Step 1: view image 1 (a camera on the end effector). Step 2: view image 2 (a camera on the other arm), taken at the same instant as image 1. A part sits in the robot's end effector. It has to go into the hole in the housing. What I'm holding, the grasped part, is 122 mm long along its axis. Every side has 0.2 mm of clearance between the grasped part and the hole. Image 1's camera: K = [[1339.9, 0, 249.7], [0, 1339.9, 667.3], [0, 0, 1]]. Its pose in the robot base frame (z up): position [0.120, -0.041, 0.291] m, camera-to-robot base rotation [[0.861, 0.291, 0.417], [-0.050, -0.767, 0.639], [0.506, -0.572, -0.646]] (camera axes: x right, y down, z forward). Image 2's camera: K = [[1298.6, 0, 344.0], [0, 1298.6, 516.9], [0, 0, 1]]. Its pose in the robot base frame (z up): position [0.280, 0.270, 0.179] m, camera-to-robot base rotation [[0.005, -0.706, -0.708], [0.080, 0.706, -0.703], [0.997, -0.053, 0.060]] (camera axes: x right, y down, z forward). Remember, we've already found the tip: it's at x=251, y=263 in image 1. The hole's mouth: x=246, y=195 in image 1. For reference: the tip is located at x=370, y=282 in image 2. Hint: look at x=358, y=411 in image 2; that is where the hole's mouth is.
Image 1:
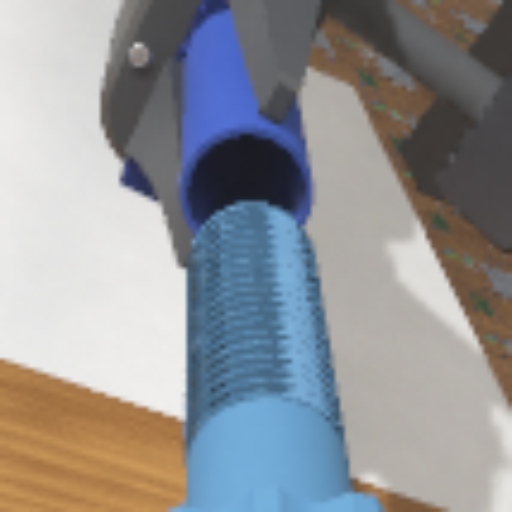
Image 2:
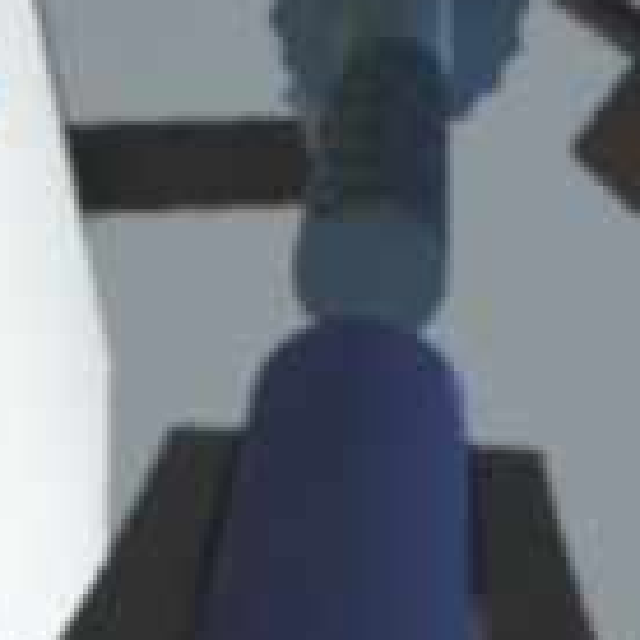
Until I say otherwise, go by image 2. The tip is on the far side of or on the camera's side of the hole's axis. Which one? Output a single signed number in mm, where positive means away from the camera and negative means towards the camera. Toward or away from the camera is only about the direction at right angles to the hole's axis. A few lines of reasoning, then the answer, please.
Image 2: tip at x=370, y=282, hole at x=358, y=411
Image 1: tip at x=251, y=263, hole at x=246, y=195
Let g be the gap along the axis, d the offset away from image 2's camera, and s the offset to the right in image 2
s ≈ 0.0 mm
In image 2 it looks 15.8 mm out along the axis: 0.56 g - 0.83 d = 15.8
In image 1 it looks 0.1 mm across the axis (right is positive): -0.87 d + 0.49 s = 0.1
Solving: g = 28.0 mm, d = -0.1 mm
So: -0.1

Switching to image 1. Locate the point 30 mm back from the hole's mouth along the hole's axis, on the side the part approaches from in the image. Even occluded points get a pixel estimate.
x=251, y=268

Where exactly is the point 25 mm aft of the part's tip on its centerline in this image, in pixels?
x=257, y=336

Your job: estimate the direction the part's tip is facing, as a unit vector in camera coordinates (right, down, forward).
[-0.03, -0.64, 0.77]

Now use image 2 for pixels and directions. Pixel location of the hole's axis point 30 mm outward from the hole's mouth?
x=371, y=275

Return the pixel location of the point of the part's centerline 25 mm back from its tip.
x=379, y=194

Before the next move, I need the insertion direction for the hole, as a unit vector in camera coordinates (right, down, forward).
[-0.06, 0.62, -0.78]

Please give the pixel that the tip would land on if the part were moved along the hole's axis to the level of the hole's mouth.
x=358, y=410

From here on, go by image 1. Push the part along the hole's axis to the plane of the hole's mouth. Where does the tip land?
x=247, y=195
